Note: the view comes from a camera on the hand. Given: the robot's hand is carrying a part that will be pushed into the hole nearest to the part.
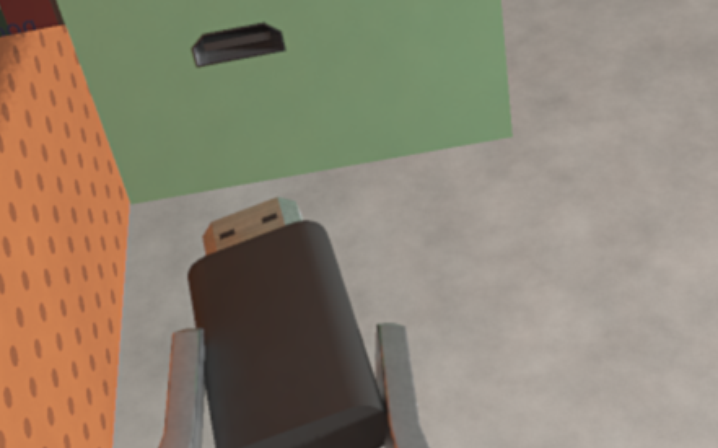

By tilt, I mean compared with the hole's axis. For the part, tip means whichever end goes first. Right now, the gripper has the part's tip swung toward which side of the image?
Left

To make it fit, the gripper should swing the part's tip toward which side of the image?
Right

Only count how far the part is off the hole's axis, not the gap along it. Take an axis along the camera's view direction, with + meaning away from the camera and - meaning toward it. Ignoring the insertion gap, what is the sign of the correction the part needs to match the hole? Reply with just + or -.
-

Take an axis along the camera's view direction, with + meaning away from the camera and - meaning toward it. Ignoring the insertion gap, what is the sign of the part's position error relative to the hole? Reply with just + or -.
+

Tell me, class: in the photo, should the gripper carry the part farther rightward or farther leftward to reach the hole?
It should carry it farther leftward.

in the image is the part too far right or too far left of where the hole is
too far right

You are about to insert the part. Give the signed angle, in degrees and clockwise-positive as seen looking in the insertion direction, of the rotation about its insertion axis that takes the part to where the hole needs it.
+7°

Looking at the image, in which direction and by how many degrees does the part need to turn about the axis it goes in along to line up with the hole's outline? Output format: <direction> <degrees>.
clockwise 7

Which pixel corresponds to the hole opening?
[237, 43]

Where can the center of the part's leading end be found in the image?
[249, 220]

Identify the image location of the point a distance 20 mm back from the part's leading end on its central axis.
[272, 312]

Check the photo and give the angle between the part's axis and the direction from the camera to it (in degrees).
37

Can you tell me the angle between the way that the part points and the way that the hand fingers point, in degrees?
9

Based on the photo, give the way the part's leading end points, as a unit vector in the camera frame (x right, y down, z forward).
[-0.19, -0.65, 0.74]

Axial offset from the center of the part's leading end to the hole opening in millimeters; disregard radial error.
42.2 mm

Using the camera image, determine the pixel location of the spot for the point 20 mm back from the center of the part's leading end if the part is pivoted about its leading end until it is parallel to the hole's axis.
[248, 313]

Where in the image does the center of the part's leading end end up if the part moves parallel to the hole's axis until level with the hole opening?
[251, 70]
